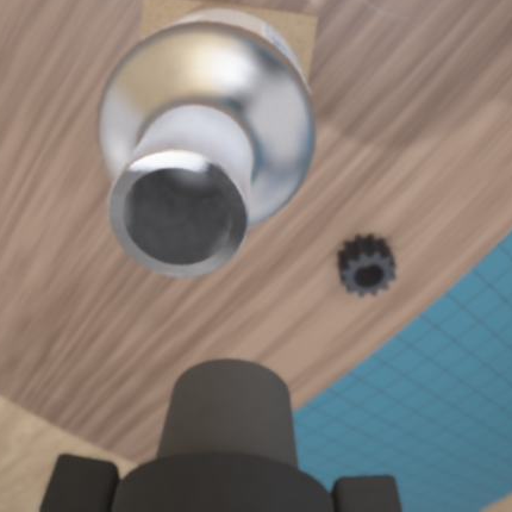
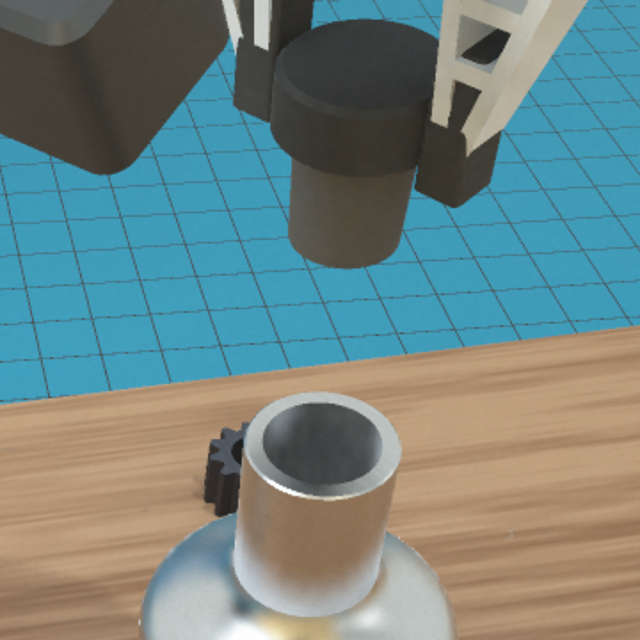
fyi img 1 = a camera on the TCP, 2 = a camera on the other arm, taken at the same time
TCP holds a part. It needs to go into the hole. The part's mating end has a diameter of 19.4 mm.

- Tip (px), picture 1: x=231, y=399
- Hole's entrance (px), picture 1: x=176, y=218
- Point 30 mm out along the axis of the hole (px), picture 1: x=143, y=322
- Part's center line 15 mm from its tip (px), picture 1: x=225, y=479
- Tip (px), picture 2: x=343, y=234
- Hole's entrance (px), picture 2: x=322, y=442
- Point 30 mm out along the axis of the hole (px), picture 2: x=342, y=301
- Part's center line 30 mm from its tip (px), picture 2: x=367, y=66
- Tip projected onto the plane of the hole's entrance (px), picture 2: x=326, y=362
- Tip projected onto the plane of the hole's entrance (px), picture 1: x=238, y=297
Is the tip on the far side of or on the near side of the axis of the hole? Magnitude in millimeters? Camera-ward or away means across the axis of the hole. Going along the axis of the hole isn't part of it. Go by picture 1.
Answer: Far side, 15.1 mm
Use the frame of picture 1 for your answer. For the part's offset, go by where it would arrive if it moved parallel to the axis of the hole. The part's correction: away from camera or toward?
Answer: Toward the camera.
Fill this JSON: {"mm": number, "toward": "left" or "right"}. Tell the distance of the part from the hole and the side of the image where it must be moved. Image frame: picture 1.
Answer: {"mm": 14.0, "toward": "left"}
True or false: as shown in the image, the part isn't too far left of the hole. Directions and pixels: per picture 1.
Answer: True
